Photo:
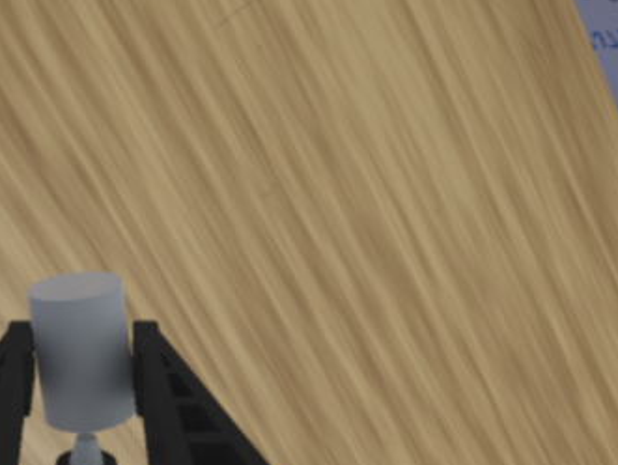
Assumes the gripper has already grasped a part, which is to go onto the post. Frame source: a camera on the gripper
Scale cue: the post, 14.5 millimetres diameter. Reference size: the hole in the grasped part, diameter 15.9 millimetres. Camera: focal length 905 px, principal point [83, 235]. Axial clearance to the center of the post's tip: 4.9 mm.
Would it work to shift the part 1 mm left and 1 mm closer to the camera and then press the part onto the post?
Not yet. Swing the part's back end 7° right, pivoting on its leading end. Then make that move, and slide it straight on.

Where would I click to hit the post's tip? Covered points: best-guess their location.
[86, 437]

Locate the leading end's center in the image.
[90, 412]

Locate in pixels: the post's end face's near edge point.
[86, 442]

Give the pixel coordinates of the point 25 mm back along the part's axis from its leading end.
[76, 299]

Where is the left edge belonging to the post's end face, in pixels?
[76, 437]

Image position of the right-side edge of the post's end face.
[96, 437]

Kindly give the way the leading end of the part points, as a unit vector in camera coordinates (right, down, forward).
[0.12, 0.97, 0.23]

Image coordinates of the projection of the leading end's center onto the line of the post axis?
[86, 415]

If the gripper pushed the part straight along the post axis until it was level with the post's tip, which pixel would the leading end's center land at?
[90, 434]

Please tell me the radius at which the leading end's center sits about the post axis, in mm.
2 mm
